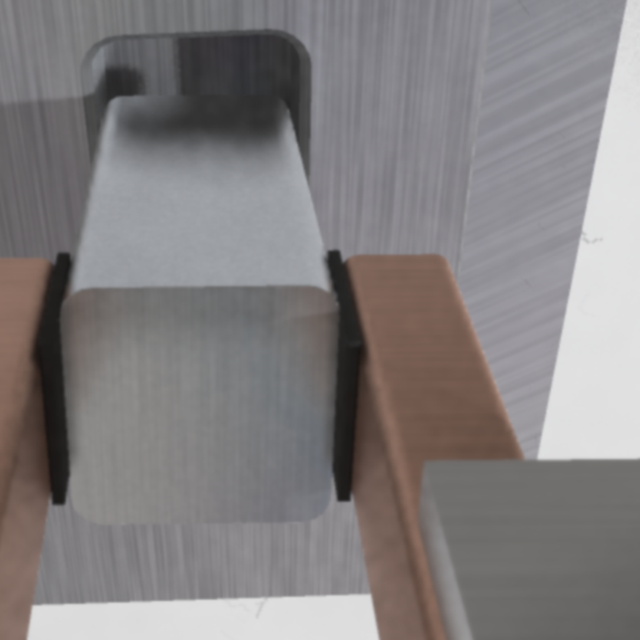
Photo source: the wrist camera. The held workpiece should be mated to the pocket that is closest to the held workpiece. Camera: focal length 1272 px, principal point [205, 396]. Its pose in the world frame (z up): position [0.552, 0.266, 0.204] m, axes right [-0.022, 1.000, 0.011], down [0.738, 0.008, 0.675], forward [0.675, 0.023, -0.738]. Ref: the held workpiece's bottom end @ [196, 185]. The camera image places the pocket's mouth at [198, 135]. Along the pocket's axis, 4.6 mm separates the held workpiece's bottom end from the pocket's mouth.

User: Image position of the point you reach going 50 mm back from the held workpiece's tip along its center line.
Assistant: [199, 340]

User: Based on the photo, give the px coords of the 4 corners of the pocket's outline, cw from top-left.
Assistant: [88, 46], [301, 37], [298, 215], [107, 223]

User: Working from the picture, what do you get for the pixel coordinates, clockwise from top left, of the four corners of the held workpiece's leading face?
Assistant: [101, 96], [290, 94], [285, 269], [109, 271]

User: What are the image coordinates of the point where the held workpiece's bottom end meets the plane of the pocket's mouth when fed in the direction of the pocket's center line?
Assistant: [196, 167]

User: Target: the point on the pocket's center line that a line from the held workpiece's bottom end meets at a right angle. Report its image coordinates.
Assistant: [199, 153]

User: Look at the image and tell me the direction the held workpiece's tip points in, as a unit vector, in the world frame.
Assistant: [0.25, 0.00, -0.97]

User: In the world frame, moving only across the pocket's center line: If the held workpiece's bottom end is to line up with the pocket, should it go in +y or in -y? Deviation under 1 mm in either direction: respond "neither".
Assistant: neither

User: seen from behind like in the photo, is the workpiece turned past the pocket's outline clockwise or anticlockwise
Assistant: clockwise

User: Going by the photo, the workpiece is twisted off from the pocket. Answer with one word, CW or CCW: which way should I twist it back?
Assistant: CCW

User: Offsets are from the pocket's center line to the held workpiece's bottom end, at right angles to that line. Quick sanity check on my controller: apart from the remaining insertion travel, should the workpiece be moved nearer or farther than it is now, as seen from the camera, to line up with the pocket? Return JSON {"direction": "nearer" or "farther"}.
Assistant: {"direction": "nearer"}

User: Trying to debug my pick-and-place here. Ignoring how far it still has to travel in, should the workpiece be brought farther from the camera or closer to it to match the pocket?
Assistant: Closer

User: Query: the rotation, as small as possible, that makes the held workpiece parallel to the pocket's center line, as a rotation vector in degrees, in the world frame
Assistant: [0, 14, 0]

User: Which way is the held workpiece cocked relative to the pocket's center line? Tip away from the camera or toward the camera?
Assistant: Away

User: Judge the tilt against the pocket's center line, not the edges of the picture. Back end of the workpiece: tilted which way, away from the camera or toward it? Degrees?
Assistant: Toward the camera, 14°

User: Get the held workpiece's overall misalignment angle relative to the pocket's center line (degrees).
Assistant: 14°
